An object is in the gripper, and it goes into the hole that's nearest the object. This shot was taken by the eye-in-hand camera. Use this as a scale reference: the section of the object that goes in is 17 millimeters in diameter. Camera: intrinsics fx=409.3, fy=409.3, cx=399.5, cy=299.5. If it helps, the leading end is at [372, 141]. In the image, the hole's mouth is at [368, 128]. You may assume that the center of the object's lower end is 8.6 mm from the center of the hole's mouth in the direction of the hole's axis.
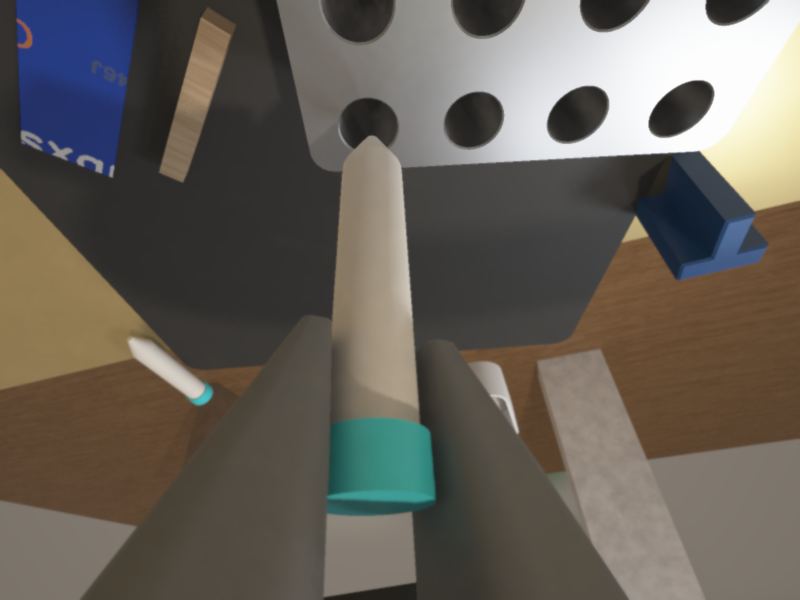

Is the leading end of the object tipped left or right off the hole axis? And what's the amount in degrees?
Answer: right, 1.1°
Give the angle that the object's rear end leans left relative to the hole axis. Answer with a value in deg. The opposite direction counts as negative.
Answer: +1.1
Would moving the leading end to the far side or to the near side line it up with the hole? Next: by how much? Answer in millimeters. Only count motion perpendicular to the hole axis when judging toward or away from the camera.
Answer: 0 mm
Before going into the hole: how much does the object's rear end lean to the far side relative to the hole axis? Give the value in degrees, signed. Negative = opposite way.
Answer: +1.3
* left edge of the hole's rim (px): [339, 128]
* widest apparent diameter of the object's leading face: 14 px
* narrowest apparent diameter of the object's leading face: 12 px
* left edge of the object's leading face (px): [365, 141]
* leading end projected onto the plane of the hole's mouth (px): [371, 127]
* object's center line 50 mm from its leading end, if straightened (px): [376, 258]
